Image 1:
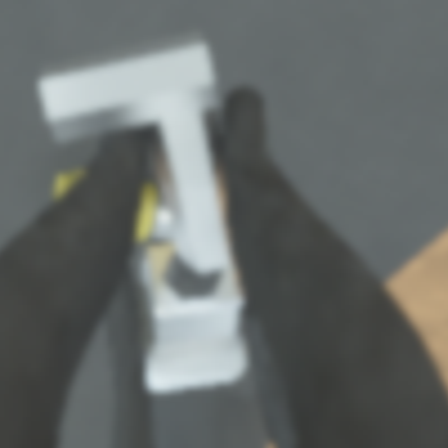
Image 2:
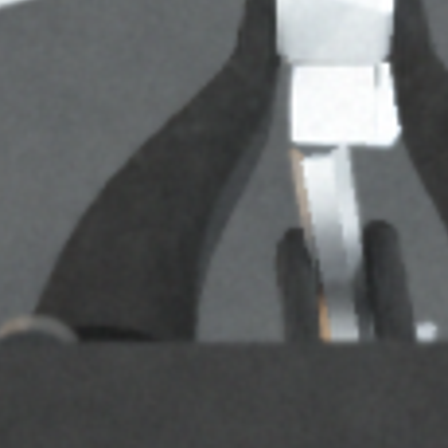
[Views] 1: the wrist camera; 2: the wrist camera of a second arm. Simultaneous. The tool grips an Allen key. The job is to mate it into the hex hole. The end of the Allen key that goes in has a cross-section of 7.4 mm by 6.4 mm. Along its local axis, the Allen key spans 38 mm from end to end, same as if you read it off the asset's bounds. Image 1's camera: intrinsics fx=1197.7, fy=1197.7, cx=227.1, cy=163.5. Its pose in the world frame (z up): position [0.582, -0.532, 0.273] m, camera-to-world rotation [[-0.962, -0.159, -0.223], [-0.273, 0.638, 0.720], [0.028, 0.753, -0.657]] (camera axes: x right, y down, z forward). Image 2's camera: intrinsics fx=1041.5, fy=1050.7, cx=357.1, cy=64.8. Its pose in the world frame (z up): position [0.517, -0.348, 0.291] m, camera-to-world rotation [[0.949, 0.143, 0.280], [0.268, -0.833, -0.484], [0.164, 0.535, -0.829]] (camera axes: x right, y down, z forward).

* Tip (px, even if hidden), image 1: (209, 247)
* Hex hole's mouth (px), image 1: (192, 274)
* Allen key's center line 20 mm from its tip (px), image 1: (189, 157)
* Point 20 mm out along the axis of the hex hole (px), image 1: (196, 196)
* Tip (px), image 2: (317, 144)
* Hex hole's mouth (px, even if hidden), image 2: (334, 127)
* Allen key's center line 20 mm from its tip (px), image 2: (338, 273)
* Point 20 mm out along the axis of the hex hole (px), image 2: (335, 267)
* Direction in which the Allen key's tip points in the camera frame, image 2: [-0.12, -0.90, -0.43]
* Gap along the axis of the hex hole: 3 mm
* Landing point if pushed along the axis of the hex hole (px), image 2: (317, 121)
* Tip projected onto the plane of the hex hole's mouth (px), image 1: (208, 258)
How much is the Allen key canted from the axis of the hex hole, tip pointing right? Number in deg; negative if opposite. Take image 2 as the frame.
-7
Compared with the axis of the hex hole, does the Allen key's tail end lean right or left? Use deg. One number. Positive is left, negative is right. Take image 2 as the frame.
-7
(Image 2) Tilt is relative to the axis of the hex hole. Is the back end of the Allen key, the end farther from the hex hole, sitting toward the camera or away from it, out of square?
Away from it
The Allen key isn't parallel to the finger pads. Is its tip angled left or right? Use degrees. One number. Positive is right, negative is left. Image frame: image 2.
-8
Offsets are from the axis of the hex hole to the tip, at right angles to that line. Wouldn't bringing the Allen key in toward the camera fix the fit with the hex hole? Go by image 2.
Yes
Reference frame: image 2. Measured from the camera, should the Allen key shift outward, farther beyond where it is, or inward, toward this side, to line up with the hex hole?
Inward
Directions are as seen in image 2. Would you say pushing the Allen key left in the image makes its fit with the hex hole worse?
Yes
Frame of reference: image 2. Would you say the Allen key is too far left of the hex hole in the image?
Yes
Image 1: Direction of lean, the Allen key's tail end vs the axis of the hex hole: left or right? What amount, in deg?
Left, 8°
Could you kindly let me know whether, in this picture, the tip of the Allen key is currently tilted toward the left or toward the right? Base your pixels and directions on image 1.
The tip is tilted toward the right.
